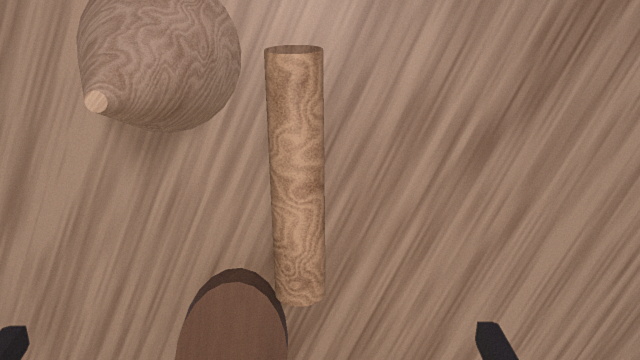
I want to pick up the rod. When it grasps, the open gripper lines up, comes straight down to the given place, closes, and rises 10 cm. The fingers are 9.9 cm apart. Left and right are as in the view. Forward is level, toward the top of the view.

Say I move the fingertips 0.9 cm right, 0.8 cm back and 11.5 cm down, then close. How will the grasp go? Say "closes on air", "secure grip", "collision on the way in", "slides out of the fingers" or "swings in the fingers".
slides out of the fingers

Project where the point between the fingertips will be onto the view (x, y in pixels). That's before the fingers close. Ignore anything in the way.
(297, 177)

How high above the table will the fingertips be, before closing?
2.1 cm
